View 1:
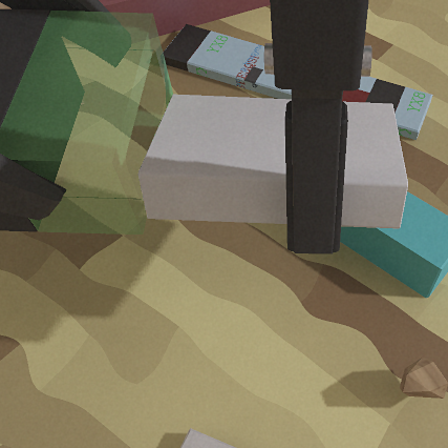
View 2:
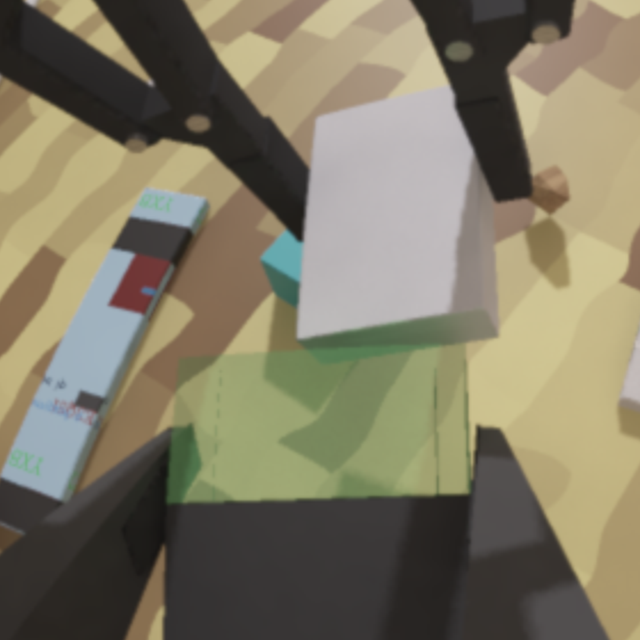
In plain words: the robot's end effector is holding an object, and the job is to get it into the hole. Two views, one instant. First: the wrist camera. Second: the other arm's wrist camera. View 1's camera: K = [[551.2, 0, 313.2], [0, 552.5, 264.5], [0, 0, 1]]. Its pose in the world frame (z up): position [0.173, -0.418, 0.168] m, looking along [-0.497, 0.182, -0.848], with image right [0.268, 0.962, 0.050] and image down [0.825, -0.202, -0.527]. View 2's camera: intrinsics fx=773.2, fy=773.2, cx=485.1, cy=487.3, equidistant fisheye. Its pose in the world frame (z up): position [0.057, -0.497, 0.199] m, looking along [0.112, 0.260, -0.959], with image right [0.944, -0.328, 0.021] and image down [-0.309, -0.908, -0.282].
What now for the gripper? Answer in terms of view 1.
Roll the object 16° counterclockwise, as seen from its tail end. Shift the object 7.7 mm up in the image and 12.6 mm away from the camera. Then push it straight in.
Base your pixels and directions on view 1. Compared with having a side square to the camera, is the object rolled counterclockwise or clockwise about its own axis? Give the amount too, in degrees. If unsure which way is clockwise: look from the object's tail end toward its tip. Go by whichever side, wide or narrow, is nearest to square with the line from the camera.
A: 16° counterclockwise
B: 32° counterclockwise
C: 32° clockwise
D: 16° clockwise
B
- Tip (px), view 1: (160, 152)
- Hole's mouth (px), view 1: (148, 122)
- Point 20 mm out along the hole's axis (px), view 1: (219, 124)
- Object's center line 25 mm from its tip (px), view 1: (256, 156)
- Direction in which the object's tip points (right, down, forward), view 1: [-1.00, -0.04, -0.02]
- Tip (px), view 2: (397, 338)
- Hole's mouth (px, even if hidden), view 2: (329, 379)
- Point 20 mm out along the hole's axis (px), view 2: (332, 293)
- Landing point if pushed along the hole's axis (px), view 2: (397, 368)
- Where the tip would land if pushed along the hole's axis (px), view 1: (135, 151)
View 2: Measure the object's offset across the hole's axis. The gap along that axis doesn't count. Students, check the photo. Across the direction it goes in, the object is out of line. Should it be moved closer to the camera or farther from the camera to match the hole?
Farther
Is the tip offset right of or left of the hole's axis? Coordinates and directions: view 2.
Right
